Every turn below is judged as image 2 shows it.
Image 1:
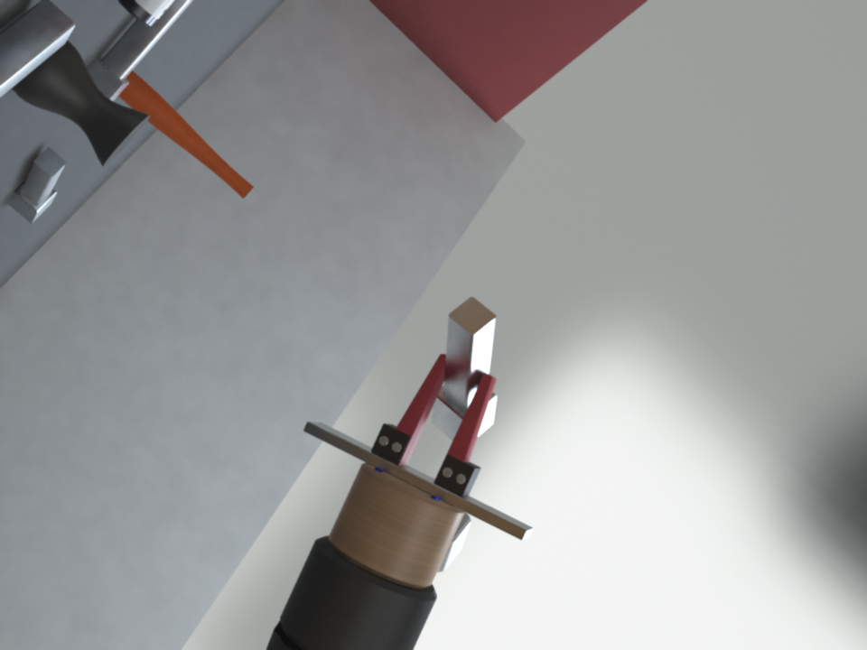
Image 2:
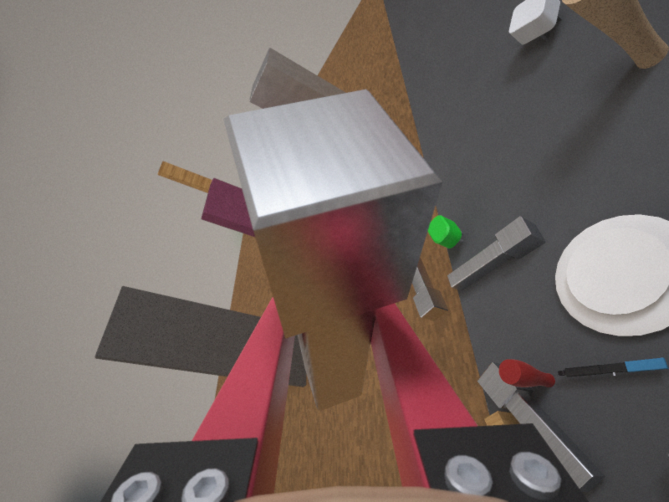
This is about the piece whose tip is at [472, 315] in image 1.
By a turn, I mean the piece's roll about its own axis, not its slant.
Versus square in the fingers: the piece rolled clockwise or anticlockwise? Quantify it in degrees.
Anticlockwise, 16.6 degrees
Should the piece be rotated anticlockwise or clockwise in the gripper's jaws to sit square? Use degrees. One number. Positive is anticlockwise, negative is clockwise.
-16.6
